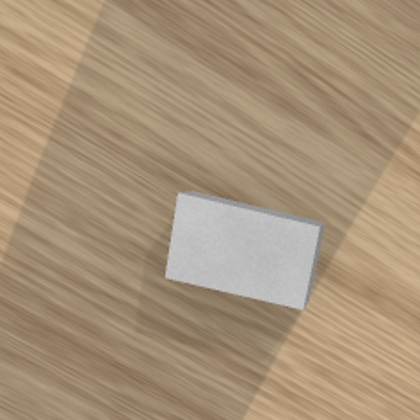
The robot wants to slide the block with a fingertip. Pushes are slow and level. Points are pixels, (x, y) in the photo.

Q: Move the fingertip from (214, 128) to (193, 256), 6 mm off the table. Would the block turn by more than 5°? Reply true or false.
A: true

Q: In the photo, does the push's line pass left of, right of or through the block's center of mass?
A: Left of it

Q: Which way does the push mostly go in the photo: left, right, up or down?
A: down
